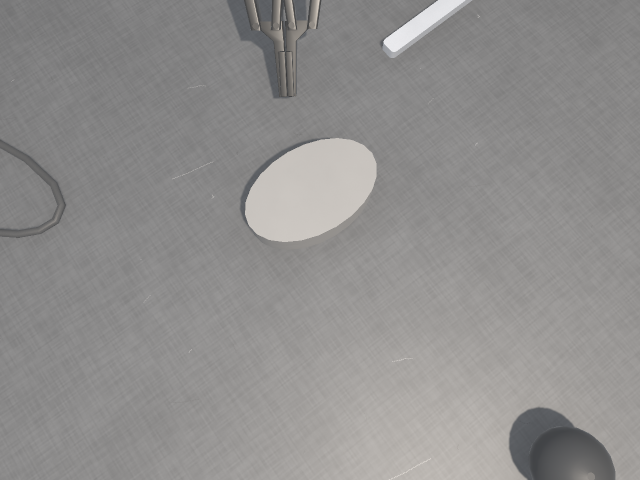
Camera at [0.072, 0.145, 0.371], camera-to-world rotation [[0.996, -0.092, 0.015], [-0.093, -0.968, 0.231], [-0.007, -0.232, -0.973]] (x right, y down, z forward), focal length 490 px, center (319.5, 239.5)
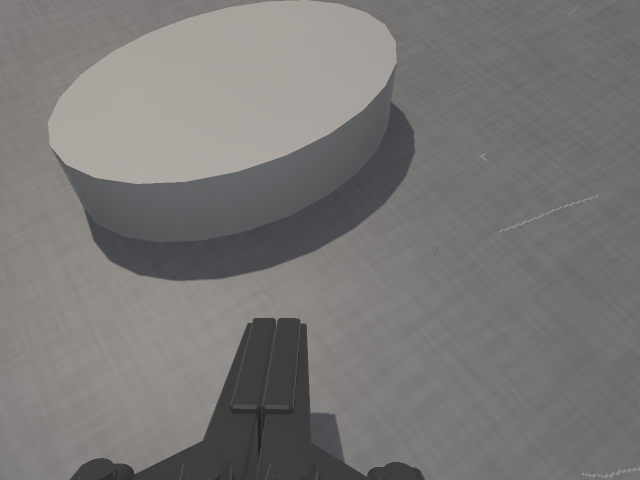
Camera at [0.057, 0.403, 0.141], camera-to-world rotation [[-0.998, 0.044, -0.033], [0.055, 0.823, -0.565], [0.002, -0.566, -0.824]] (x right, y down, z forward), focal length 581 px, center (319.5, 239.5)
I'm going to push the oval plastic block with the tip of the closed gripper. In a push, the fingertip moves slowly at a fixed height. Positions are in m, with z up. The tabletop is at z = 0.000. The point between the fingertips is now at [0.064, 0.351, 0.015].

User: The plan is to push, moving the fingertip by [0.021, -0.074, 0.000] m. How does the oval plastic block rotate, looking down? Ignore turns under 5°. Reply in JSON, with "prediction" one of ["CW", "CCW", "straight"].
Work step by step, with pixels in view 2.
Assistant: The push goes from [277, 366] to [204, 135].
In view 2, it goes mostly up.
The center of mass is at [237, 113]. Projected to the push's height, it's at [236, 108].
The push's line passes left of the center of mass.
Pushing up, left of the center of mass, turns it clockwise.
Answer: {"prediction": "CW"}

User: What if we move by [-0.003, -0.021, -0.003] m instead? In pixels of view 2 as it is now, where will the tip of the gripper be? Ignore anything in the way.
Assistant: [290, 290]
